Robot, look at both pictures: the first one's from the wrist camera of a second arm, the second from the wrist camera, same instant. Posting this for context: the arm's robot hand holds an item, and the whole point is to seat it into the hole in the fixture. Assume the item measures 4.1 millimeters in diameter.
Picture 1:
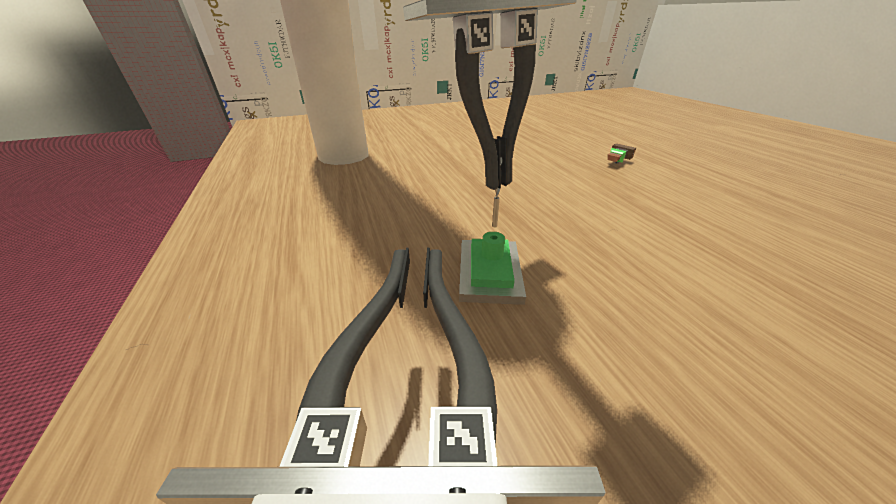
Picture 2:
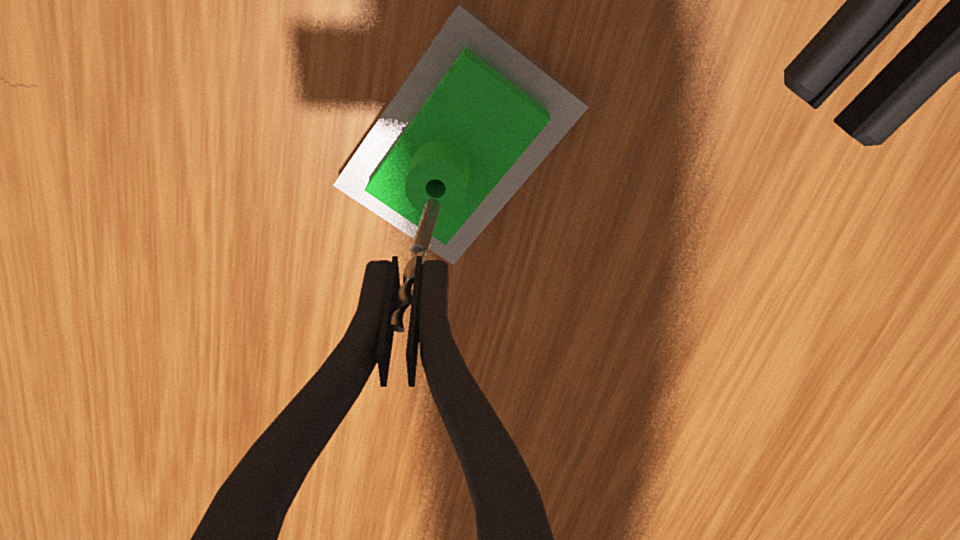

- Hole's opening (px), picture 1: (493, 237)
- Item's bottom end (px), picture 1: (494, 226)
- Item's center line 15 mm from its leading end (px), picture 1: (496, 208)
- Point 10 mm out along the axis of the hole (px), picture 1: (495, 226)
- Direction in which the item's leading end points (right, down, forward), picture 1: [0.01, 0.86, 0.51]
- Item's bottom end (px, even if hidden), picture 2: (433, 204)
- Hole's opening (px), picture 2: (435, 188)
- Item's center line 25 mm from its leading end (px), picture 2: (417, 256)
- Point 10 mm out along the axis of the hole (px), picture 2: (431, 203)
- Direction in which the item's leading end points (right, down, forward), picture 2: [0.11, -0.58, 0.81]
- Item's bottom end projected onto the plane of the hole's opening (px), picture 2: (436, 189)
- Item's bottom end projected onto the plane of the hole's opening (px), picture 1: (493, 237)
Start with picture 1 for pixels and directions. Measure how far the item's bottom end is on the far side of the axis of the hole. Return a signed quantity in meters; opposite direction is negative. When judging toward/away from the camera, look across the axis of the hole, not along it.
-0.0001
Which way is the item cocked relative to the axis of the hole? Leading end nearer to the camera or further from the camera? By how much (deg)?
Nearer, 6°
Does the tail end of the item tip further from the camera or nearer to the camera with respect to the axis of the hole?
Further
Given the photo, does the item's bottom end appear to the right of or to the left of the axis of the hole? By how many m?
Left, 0.0003 m
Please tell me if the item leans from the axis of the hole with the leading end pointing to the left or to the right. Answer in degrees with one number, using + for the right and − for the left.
1
